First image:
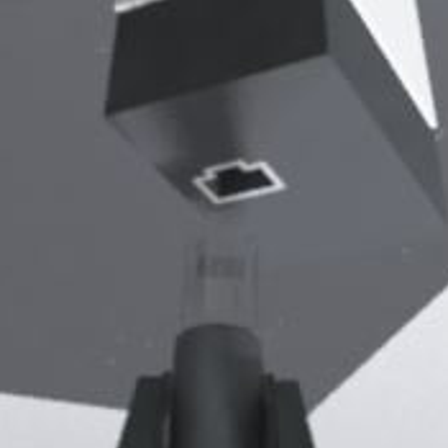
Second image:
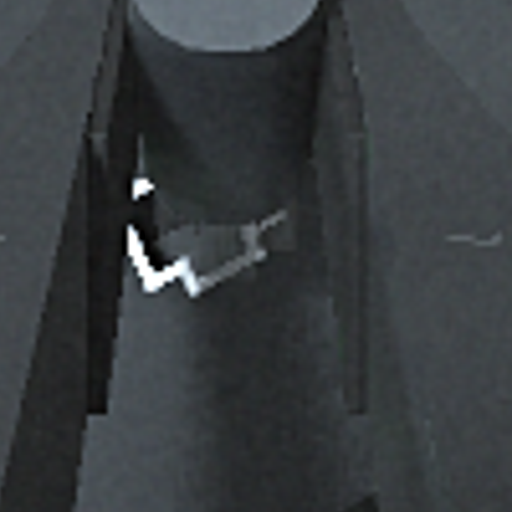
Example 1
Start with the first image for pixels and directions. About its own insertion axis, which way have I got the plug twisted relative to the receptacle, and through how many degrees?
Clockwise, through 28 degrees.

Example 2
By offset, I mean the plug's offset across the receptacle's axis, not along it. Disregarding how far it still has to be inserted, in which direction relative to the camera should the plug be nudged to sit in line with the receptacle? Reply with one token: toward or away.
away

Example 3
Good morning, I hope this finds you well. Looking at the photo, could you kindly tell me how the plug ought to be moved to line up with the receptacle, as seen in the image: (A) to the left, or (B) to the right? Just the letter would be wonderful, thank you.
B
